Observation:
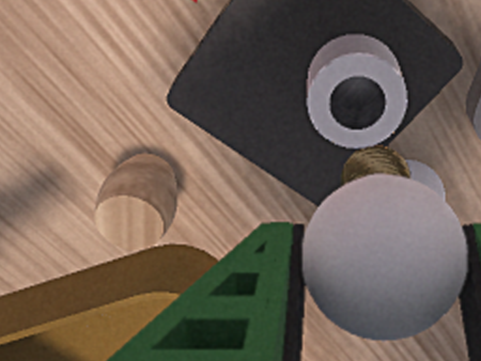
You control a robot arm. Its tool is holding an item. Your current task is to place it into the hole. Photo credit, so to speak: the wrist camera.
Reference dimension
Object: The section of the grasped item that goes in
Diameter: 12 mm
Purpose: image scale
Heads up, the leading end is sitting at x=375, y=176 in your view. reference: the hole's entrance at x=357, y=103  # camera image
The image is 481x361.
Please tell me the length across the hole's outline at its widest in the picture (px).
57 px
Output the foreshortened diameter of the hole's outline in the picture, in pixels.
53 px
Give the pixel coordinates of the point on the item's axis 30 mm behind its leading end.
x=385, y=276
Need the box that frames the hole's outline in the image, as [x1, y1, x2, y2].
[329, 76, 385, 129]
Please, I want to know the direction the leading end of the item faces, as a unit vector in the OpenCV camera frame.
[-0.01, -0.55, 0.84]
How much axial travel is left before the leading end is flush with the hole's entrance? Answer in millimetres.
41.4 mm
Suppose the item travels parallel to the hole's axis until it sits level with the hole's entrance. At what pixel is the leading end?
x=359, y=82
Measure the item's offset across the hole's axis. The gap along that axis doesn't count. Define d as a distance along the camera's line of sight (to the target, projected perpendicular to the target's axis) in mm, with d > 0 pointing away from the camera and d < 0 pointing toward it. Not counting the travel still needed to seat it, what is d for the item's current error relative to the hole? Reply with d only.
-4.9
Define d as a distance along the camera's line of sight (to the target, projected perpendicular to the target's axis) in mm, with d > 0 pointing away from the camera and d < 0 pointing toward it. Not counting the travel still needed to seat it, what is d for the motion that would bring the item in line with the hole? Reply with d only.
4.9
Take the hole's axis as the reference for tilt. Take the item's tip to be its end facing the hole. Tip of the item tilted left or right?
Right
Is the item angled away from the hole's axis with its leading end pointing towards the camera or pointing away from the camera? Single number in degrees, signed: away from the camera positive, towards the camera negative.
6.0
